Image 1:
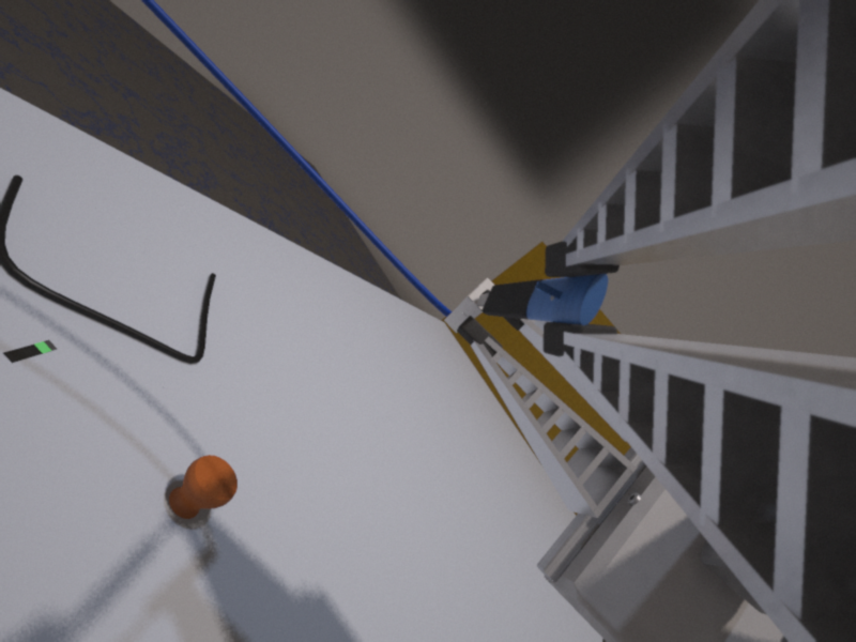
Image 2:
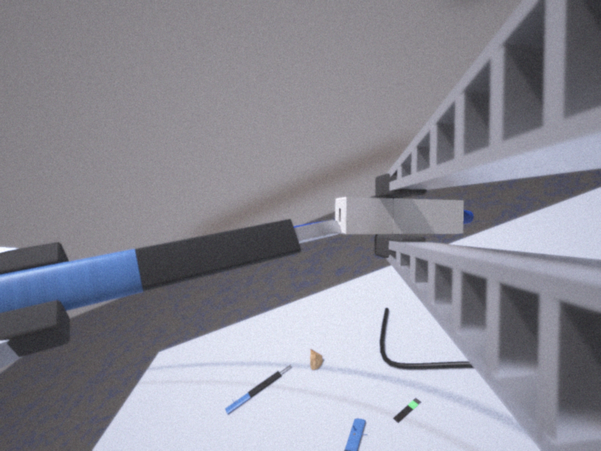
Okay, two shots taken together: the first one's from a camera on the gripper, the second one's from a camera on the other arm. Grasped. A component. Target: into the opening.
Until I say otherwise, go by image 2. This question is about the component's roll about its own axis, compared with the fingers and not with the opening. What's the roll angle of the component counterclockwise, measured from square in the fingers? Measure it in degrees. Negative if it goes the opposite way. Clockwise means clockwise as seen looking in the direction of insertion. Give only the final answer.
-23
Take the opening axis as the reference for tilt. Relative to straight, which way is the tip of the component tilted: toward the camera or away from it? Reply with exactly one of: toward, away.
away
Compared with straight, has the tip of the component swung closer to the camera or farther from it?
farther
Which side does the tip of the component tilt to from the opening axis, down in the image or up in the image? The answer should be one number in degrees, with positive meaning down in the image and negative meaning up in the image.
-11
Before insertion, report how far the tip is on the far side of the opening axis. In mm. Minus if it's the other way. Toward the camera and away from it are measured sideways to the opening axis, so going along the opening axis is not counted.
-0.3
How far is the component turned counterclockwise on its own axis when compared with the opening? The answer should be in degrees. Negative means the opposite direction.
+23
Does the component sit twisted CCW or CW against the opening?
It sits twisted 23° CCW.
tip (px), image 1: [480, 300]
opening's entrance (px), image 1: [484, 294]
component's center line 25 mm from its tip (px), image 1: [499, 300]
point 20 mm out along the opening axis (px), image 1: [501, 279]
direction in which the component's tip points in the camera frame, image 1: [-0.15, -0.04, 0.99]
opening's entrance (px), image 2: [339, 215]
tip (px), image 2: [338, 226]
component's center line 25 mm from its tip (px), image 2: [265, 242]
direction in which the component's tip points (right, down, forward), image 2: [0.89, -0.18, 0.42]
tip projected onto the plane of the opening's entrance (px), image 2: [340, 226]
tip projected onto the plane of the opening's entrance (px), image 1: [479, 300]
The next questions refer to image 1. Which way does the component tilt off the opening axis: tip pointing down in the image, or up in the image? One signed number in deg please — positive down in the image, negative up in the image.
-14
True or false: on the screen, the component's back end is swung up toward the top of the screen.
False
